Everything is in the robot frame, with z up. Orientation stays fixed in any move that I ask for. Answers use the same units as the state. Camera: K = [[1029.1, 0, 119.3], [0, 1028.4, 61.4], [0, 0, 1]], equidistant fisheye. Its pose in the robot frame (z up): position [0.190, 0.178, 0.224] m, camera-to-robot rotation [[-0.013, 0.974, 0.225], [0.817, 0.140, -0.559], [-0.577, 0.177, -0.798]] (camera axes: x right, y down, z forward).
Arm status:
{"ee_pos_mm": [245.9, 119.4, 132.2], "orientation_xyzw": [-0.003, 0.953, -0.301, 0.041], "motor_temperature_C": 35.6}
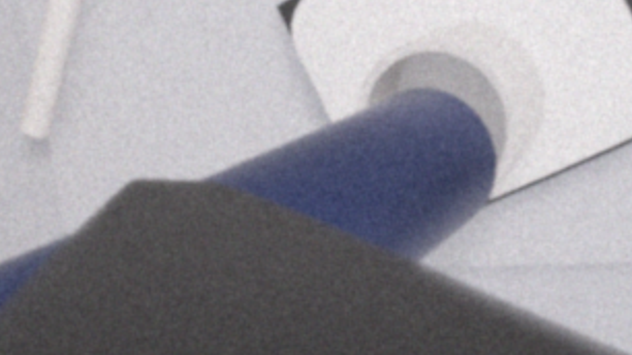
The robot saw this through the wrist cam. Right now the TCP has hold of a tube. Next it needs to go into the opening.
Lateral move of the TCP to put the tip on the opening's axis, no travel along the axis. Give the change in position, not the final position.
[-1.4, -4.8, 0.0]
